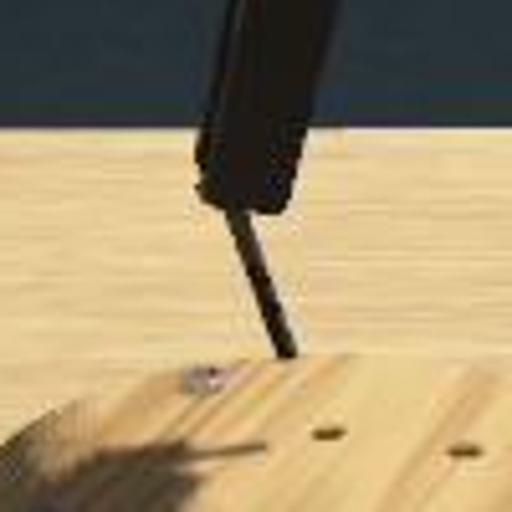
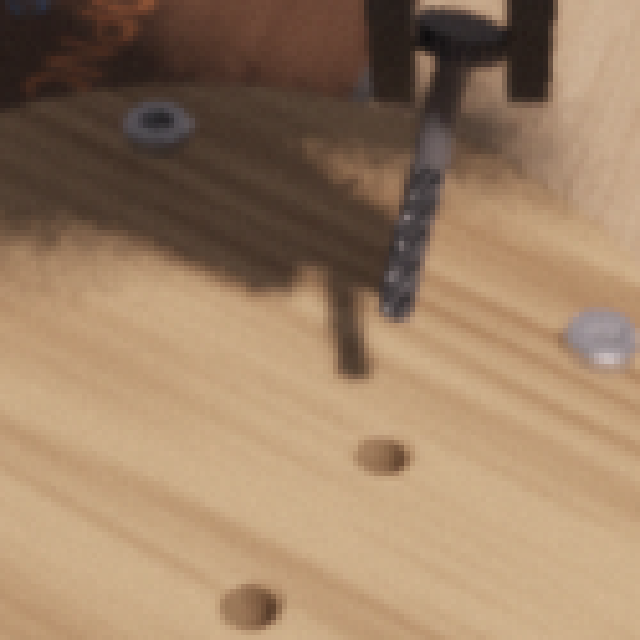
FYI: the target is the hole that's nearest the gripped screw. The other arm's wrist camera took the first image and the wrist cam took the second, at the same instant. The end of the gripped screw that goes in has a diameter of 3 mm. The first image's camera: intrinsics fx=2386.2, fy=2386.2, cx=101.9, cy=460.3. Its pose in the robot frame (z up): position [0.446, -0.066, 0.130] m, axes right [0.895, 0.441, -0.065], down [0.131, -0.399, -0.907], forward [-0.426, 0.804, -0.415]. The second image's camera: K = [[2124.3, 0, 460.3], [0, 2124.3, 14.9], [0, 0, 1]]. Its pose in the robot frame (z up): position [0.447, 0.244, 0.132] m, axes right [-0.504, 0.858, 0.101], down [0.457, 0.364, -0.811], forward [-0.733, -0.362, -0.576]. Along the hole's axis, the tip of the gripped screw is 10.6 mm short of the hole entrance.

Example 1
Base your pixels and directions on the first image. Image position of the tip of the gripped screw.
[288, 357]
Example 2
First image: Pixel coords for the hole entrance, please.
[326, 431]
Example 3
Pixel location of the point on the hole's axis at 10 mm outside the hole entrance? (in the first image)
[324, 358]
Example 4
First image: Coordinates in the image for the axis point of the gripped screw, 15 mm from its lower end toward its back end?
[248, 247]
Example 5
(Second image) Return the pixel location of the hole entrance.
[381, 451]
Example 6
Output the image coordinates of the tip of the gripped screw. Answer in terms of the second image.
[393, 314]
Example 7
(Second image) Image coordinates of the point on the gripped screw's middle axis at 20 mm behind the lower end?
[449, 78]
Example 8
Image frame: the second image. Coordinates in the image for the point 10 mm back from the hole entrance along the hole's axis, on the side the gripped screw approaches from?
[392, 360]
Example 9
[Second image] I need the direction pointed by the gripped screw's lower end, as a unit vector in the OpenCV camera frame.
[-0.22, 0.93, 0.31]
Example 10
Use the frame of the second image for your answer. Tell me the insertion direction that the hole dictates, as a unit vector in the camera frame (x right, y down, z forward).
[-0.10, 0.81, 0.58]
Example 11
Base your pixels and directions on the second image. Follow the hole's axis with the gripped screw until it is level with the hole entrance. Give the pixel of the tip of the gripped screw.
[383, 409]
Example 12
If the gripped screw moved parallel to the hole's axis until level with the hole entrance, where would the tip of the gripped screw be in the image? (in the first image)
[291, 435]
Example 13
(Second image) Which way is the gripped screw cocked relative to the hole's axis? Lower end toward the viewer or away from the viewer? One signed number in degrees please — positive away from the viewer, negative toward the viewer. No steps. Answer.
-17.0
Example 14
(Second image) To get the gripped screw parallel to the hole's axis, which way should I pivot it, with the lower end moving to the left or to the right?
right
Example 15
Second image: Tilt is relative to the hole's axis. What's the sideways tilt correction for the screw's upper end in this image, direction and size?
Left, 6.2°
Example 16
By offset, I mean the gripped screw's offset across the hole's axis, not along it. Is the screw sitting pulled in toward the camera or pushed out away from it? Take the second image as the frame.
Pushed out away from the camera, 4.5 mm.
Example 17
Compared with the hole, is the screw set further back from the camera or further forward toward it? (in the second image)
Further back
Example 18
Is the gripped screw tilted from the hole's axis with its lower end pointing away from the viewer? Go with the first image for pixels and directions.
no
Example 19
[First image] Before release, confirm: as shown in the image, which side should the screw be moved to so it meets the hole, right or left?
Right
